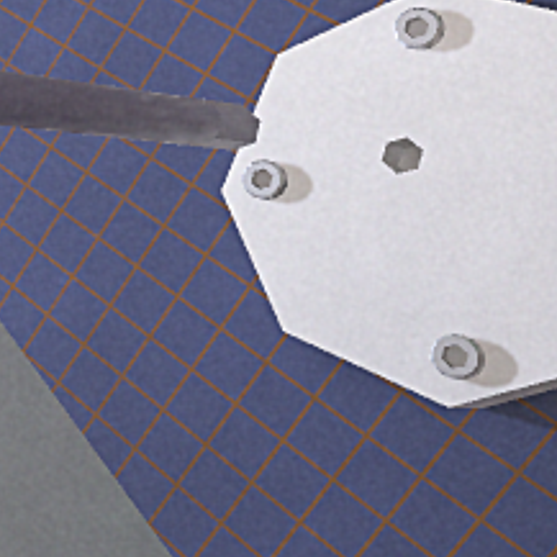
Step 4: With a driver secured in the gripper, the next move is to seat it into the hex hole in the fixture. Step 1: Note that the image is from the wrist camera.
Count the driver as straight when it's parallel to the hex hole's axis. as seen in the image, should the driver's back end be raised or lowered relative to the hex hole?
it should be raised.
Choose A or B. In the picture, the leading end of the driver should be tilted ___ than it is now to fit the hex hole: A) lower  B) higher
A
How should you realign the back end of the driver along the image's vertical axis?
Tilt it up
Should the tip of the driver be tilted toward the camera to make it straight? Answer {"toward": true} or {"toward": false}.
{"toward": false}
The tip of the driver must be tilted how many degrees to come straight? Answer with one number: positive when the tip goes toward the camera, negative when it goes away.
-3°
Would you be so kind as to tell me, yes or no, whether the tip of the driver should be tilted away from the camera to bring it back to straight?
Yes
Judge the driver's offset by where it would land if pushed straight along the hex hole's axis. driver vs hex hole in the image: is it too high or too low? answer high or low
low
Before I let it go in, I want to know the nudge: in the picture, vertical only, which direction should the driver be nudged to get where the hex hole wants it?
Up
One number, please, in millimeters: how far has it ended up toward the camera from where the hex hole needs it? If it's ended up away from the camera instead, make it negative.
+6.5 mm
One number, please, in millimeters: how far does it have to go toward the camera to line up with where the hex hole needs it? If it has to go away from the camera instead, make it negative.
-6.5 mm
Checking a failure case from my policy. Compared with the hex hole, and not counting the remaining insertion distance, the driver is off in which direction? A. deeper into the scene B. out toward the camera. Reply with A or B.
B
